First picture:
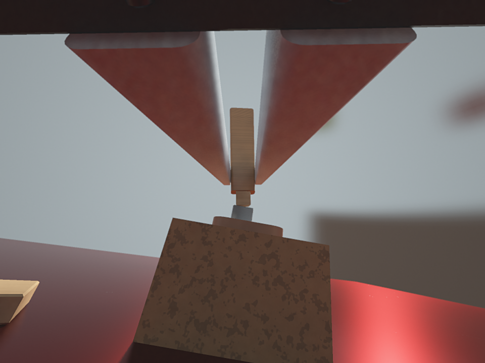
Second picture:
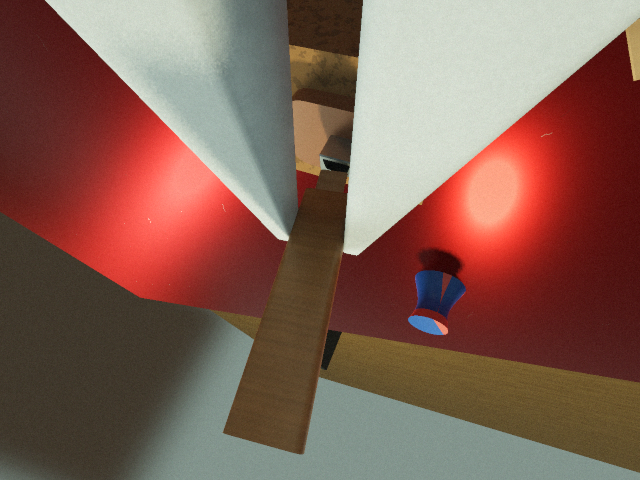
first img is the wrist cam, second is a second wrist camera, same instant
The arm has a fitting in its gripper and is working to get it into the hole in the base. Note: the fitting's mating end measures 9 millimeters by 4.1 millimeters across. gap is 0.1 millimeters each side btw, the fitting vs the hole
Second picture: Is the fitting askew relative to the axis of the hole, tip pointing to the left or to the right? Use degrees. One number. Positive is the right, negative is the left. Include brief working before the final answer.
Tip at (334, 174)
50 mm back along its center line: (294, 324)
If it were straight, that would be at (262, 311)
The difference has a component of 34.8 px to the right
At about 3.78 px/mm, that's 34.8 / 3.78 = 9.2 mm
Its back end leans asin(9.2 / 50) = 11° that way, so its tip points to the left
=> -11
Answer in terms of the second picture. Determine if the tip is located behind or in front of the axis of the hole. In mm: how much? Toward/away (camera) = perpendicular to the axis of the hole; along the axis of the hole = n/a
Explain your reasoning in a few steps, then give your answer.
The second picture: tip at (334, 174), hole at (336, 167)
The first picture: tip at (243, 205), hole at (243, 207)
Let g be the gap along the axis, d the offset away from the second picture's camera, and s the offset to the right in the second picture
s ≈ 0.7 mm
In the second picture it looks 2.4 mm out along the axis: 0.79 g + 0.62 d = 2.4
In the first picture it looks 1.2 mm out along the axis: 0.97 g - 0.23 d - 0.08 s = 1.2
Solving: g = 1.7 mm, d = 1.7 mm
=> Behind, 1.7 mm
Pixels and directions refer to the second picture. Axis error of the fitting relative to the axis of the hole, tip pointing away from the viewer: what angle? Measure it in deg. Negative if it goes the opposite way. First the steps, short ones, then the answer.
If it were straight, the fitting would be seen about 53° from end-on
It's seen about 54° from end-on
Its back end leans 54 - 53 = 1° away from the viewer, so its tip points toward the viewer
=> -1
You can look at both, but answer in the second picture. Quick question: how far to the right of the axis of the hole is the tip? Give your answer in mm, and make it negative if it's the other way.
0.7
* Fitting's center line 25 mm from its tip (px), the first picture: (242, 169)
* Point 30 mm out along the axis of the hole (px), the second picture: (296, 241)
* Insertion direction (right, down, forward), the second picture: [0.40, -0.80, 0.46]
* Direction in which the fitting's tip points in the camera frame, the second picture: [0.23, -0.87, 0.43]
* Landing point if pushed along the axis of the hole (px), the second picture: (336, 170)
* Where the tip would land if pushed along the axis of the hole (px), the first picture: (242, 208)
